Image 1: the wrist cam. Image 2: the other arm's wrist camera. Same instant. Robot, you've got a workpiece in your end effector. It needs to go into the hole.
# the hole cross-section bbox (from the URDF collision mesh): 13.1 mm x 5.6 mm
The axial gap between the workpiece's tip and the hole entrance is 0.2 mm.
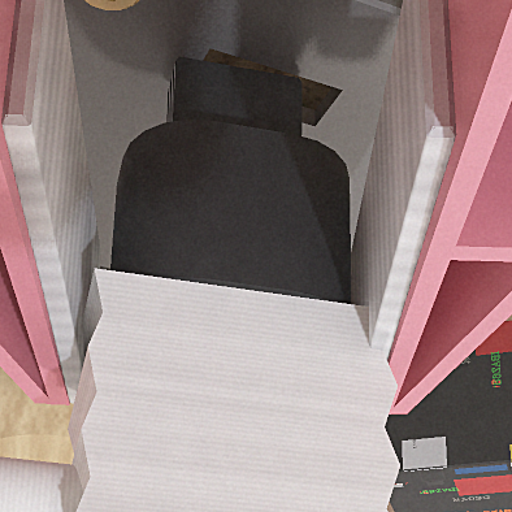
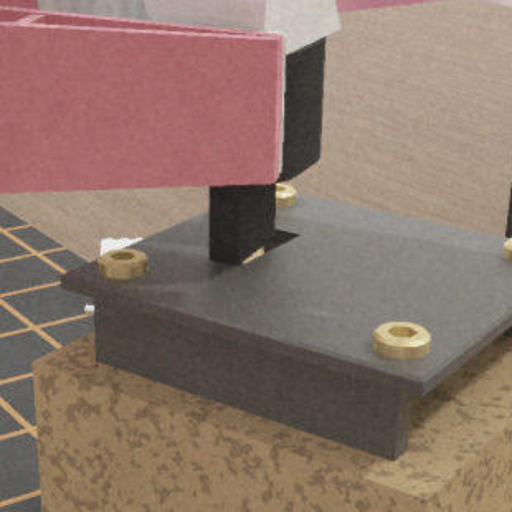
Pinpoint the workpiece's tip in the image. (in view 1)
x=234, y=81
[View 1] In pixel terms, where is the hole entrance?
x=264, y=89
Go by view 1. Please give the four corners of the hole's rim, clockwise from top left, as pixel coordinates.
x=210, y=48, x=342, y=90, x=315, y=126, x=187, y=88
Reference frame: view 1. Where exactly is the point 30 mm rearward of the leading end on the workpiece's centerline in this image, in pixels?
x=225, y=376
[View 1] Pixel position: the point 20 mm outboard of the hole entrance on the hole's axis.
x=262, y=276
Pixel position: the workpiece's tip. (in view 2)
x=242, y=249
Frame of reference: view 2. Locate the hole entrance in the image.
x=255, y=244
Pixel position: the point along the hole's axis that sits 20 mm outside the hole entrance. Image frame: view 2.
x=259, y=89
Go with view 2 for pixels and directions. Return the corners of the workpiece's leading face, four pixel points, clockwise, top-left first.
x=210, y=260, x=246, y=234, x=273, y=238, x=238, y=265
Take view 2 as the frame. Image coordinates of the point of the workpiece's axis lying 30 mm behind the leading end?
x=246, y=7
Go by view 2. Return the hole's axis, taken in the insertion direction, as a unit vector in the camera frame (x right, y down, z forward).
[0.00, 0.90, 0.43]
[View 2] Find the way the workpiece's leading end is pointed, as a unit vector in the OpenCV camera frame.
[0.00, 0.90, 0.43]
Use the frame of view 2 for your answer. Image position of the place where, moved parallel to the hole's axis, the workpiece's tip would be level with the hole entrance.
x=242, y=250
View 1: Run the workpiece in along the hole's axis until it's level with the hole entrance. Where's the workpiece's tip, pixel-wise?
x=234, y=79
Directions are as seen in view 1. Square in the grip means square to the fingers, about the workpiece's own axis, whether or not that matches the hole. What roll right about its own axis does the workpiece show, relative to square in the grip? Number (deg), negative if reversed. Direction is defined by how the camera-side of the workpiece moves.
12
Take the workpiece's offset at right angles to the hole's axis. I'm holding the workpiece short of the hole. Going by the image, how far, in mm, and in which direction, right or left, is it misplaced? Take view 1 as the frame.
3 mm, left
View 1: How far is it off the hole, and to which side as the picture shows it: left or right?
3 mm to the left
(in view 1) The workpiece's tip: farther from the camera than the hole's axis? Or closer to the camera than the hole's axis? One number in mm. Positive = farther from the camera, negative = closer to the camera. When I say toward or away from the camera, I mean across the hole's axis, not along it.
-1
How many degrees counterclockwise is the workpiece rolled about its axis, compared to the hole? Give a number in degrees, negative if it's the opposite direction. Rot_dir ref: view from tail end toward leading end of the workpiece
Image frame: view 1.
10
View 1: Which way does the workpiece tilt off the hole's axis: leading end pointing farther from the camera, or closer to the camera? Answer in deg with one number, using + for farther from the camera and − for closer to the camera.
0
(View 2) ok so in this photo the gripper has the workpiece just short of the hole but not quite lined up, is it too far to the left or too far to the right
too far to the left
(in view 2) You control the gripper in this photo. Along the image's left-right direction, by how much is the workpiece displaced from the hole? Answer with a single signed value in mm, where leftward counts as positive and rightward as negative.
+2 mm
